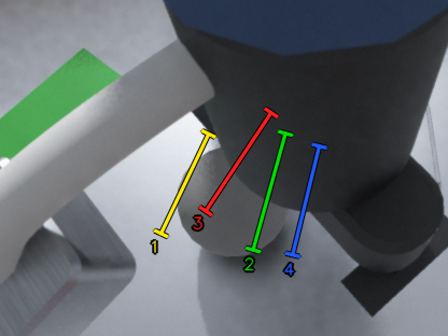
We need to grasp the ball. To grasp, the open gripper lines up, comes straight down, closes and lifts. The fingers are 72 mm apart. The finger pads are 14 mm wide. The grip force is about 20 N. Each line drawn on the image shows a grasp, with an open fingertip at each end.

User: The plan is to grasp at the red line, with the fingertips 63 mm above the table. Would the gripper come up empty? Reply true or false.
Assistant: true
